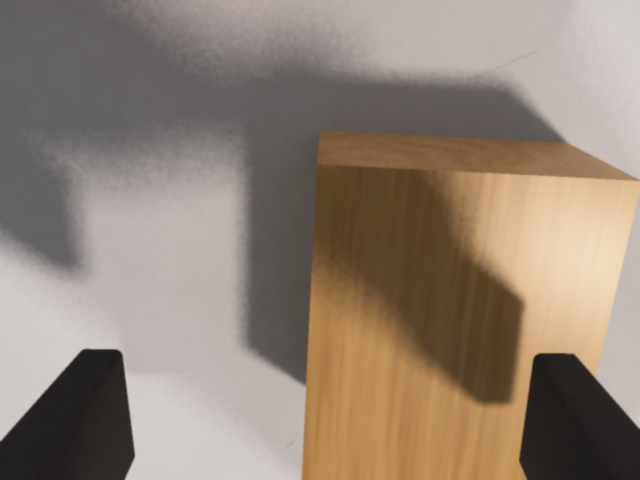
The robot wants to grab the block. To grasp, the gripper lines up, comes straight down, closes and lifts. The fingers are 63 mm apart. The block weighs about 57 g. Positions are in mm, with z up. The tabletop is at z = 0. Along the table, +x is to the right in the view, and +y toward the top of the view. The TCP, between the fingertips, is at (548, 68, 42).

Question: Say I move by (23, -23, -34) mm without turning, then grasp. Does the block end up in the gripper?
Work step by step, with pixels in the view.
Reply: Open fingertips: (286, 402) and (568, 405)
Their height above the table: 8 mm
Way in: clear.
The fingers overlap it by 23 mm from their tips.
Width at the pads: 50 mm
Once gripped, the pads press on it head-on.
Weight: about 57 g
Center of mass: (439, 305), 27 mm horizontally from the middle of where it's gripped
The pads can hold that.
Answer: Yes.

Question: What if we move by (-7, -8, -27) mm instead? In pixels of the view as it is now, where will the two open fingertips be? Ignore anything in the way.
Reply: (140, 359) and (447, 362)

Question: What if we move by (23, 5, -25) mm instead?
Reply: (282, 309) and (606, 312)
